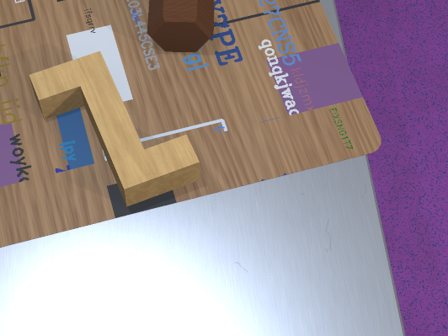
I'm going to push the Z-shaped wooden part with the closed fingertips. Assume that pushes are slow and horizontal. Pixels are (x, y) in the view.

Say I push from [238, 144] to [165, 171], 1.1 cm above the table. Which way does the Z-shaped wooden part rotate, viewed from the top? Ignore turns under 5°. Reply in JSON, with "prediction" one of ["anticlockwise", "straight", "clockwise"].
{"prediction": "clockwise"}
